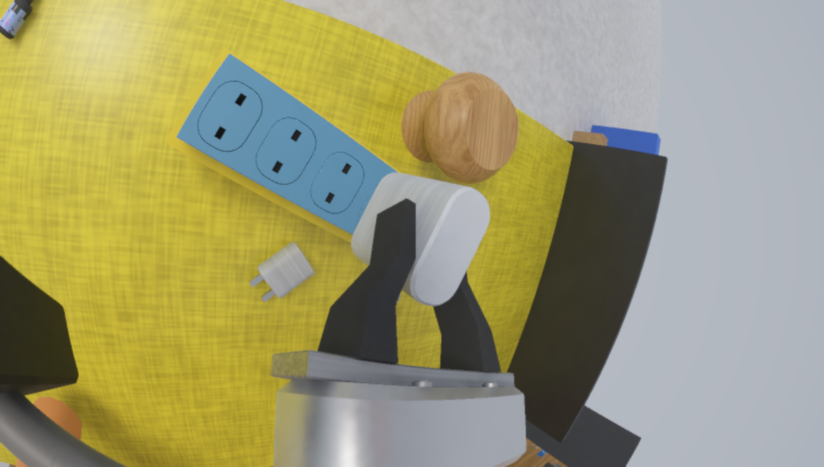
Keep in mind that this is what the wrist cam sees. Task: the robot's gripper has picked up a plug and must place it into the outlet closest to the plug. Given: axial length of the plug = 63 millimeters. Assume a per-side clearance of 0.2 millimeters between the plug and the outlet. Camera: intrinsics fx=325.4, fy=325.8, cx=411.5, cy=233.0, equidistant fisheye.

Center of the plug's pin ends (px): [368, 211]
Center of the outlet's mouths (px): [338, 183]
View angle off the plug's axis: 29 degrees
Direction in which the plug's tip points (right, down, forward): [-0.56, -0.25, 0.79]
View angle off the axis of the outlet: 25 degrees
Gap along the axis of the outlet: 61.4 mm
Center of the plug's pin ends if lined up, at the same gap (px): [387, 200]
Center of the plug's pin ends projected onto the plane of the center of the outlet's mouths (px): [323, 190]
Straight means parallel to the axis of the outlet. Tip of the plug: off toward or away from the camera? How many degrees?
Away, 2°
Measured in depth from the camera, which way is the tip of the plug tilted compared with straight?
Away from the camera
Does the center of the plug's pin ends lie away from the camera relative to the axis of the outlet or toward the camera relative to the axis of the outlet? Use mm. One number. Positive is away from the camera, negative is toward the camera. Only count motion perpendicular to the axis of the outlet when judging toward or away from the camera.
-8.0
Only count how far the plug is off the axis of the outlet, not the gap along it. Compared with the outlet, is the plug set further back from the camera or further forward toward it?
Further forward
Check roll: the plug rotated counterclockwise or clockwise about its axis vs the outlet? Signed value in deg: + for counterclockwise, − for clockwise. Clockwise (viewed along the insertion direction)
3
